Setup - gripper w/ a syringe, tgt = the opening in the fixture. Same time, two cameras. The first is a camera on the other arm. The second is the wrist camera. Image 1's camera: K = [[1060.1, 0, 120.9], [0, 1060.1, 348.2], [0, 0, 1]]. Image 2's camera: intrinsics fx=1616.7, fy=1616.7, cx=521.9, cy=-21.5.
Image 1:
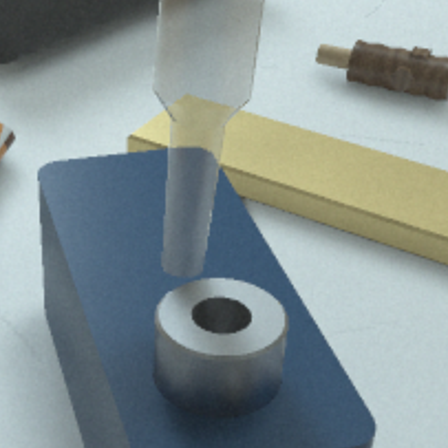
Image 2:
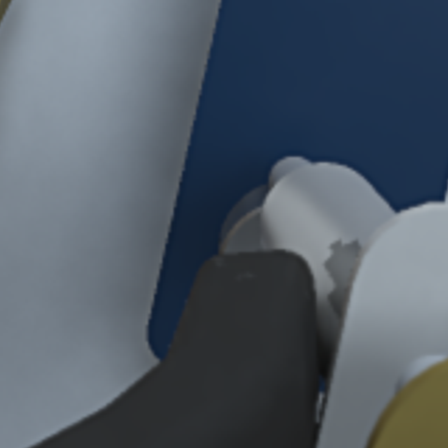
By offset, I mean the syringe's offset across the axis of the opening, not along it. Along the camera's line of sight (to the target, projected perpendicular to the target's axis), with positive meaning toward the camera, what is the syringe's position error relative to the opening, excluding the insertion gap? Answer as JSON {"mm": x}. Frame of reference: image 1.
{"mm": -8}
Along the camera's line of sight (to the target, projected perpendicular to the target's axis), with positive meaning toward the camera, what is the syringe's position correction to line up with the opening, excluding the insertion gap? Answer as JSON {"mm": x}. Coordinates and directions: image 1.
{"mm": 8}
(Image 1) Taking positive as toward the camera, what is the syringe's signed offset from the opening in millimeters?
-8 mm
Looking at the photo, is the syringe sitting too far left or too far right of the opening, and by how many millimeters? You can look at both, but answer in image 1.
Too far left, 5 mm
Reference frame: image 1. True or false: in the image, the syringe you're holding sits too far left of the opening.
True
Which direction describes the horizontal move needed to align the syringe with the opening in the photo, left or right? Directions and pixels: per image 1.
Right
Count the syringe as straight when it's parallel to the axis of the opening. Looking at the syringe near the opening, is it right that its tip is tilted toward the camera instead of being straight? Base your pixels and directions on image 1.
Yes
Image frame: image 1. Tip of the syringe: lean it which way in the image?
Right
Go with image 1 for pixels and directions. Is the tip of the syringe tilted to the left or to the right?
The tip is tilted to the left.
